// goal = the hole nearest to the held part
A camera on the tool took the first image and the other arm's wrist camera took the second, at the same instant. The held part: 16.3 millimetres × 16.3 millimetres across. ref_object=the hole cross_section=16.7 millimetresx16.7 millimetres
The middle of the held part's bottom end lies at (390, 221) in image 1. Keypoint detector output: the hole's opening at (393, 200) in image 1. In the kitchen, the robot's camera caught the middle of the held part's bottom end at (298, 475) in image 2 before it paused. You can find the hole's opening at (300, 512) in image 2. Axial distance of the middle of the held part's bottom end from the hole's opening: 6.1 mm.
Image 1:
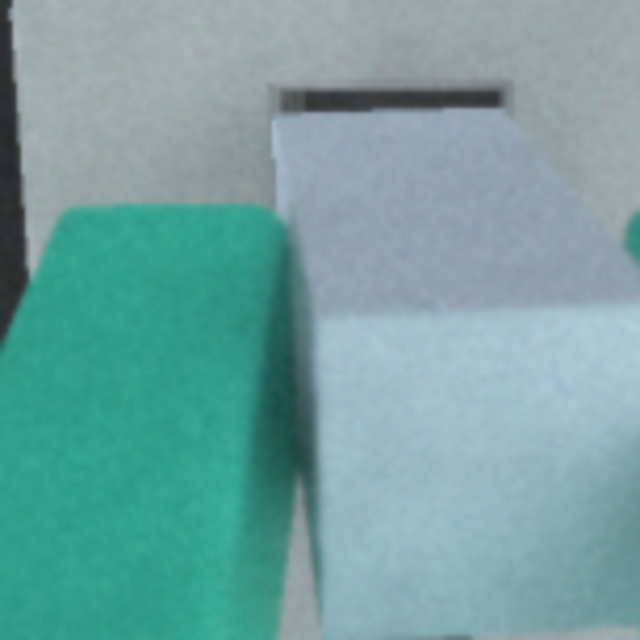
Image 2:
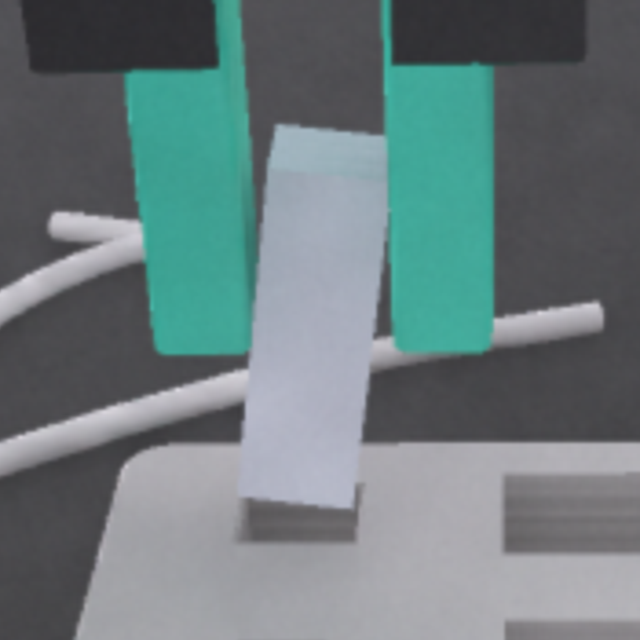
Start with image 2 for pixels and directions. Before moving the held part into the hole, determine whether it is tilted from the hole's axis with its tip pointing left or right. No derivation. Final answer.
Left
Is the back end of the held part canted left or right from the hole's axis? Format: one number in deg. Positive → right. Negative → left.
8
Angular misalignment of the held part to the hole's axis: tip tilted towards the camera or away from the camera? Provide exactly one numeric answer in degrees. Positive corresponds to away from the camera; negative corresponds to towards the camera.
1
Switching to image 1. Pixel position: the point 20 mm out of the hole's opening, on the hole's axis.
(383, 271)
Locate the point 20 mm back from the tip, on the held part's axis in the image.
(422, 299)
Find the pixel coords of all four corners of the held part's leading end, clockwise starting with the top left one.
(273, 114), (502, 107), (501, 323), (280, 333)
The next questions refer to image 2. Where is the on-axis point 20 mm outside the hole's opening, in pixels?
(294, 387)
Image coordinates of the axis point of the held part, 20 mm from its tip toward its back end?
(311, 349)
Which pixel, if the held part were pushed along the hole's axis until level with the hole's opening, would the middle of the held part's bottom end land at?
(300, 512)
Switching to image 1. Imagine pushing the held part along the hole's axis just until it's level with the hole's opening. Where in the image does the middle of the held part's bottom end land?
(393, 201)
